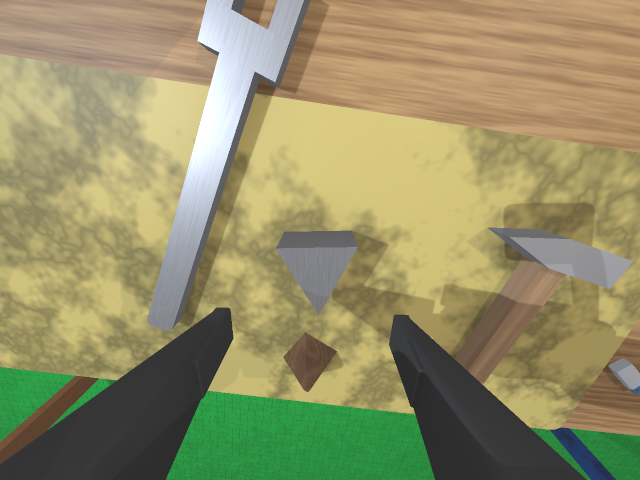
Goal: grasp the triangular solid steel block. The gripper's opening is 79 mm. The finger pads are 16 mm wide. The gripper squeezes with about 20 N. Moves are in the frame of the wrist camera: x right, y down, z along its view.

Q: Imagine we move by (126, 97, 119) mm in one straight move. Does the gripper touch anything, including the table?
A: Yes
